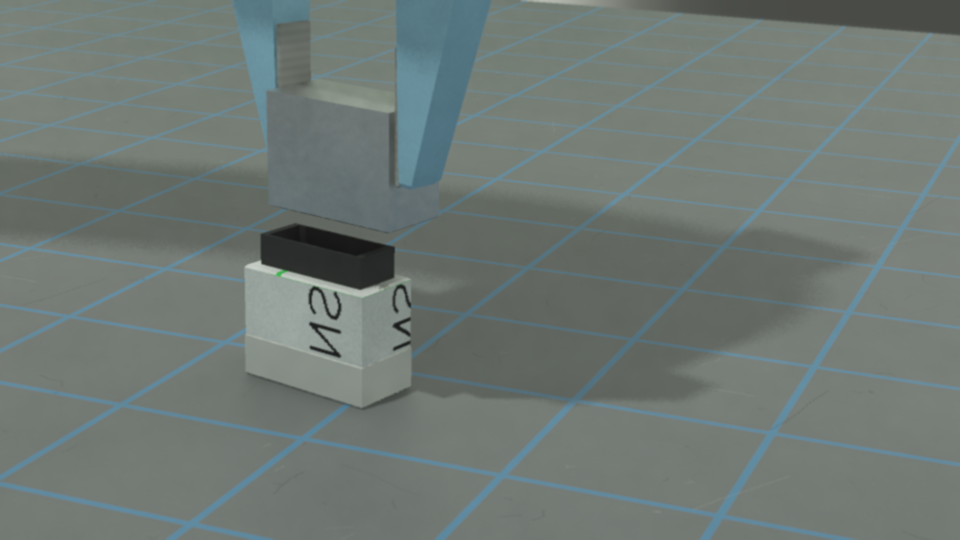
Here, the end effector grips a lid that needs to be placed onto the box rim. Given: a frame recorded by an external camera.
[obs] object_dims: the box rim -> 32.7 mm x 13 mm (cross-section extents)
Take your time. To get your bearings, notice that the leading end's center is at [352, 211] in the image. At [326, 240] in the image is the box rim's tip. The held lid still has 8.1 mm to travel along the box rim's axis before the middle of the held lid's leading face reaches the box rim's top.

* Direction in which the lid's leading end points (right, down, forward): [-0.02, 0.95, 0.30]
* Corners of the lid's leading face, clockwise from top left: [268, 205], [319, 190], [438, 217], [388, 234]
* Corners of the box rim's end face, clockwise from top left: [260, 233], [295, 222], [394, 246], [360, 258]
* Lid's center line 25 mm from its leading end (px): [352, 111]

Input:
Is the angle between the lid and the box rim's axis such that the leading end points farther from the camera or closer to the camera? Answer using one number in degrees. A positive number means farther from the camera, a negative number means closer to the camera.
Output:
0.2

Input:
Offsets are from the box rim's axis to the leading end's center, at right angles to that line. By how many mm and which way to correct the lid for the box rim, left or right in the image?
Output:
6.4 mm left

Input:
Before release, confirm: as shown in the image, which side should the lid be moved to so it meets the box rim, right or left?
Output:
Left

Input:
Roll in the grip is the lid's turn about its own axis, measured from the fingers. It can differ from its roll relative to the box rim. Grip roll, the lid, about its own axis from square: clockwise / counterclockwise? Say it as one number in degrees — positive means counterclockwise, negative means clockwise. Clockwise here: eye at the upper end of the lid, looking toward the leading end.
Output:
6.2

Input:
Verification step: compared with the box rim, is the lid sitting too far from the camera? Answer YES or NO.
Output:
NO

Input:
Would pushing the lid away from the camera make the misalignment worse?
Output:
No

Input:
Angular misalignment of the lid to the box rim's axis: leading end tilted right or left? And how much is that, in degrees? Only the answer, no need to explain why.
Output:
Right, 0.2 degrees

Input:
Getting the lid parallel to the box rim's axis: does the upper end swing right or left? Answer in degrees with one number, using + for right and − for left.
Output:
0.2
